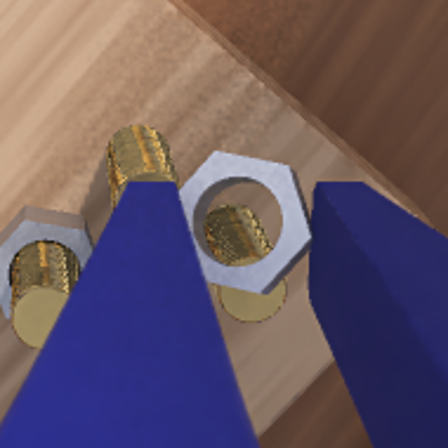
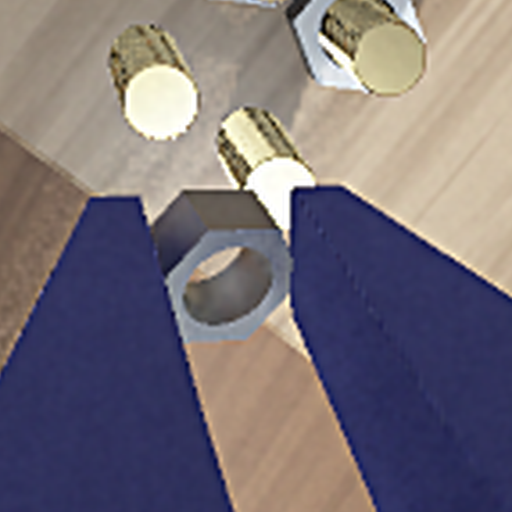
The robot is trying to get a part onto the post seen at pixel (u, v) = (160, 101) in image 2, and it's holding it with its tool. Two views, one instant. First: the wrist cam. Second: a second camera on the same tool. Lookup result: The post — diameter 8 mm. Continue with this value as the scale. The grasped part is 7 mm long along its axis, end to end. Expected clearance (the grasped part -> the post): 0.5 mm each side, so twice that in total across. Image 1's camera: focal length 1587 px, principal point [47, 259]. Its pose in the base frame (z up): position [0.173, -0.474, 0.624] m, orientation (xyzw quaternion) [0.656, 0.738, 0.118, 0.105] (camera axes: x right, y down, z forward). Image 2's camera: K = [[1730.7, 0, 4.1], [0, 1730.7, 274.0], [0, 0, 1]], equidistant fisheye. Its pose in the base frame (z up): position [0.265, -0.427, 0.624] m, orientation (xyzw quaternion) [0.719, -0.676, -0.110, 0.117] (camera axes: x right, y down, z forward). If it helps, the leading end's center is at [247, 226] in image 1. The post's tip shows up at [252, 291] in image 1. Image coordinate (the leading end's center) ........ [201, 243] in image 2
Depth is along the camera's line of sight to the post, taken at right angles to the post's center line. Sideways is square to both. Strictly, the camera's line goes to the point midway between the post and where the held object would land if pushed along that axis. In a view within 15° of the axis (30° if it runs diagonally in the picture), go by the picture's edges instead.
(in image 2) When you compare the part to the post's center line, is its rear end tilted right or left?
Right
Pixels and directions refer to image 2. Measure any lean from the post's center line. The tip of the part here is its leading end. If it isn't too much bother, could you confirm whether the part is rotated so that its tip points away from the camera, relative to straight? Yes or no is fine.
No
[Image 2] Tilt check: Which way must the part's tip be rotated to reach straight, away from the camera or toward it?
The tip must be rotated 24.4° away from the camera.
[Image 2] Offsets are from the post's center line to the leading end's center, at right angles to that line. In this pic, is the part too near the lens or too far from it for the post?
Too far
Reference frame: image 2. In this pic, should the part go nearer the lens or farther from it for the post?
Nearer
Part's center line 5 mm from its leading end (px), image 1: [239, 222]
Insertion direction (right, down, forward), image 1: [0.00, -0.31, 0.95]
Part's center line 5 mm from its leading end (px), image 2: [221, 275]
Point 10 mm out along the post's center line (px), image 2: [170, 125]
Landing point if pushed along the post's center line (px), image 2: [188, 208]
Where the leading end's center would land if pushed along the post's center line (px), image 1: [234, 194]
